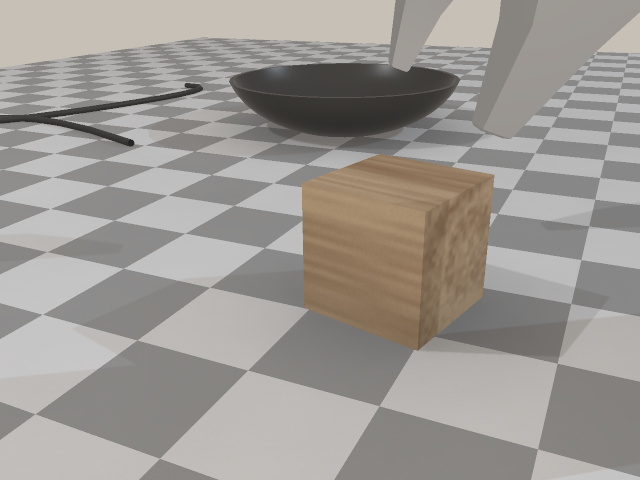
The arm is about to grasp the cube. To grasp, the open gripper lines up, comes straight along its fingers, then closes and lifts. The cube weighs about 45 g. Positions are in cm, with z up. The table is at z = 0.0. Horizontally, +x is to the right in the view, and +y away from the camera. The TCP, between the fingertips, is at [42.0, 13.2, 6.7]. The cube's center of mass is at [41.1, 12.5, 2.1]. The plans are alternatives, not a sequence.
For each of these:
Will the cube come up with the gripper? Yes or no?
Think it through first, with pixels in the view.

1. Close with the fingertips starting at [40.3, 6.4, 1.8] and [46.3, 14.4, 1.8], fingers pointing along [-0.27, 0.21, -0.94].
Open fingertips: [391, 357] and [541, 229]
Their height above the table: 1.8 cm
Way in: clear.
Between the pads: nothing. They close 0.6 cm to the side of it.
Answer: No

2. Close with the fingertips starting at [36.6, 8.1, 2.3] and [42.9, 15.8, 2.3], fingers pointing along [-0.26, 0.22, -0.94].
Open fingertips: [239, 304] and [438, 202]
Their height above the table: 2.3 cm
Way in: clear.
The fingers overlap it by 2.2 cm from their tips.
Width at the pads: 4.1 cm
Once gripped, the pads press on it head-on.
Weight: about 45 g
Center of mass: [397, 242]
The pads can hold that.
Answer: Yes

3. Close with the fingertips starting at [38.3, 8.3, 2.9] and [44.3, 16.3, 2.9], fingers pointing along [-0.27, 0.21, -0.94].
Open fingertips: [305, 278] and [474, 181]
Their height above the table: 2.9 cm
Way in: clear.
The fingers overlap it by 1.5 cm from their tips.
Width at the pads: 4.2 cm
Once gripped, the pads press on it head-on.
Weight: about 45 g
Center of mass: [397, 242]
The pads can hold that.
Answer: Yes
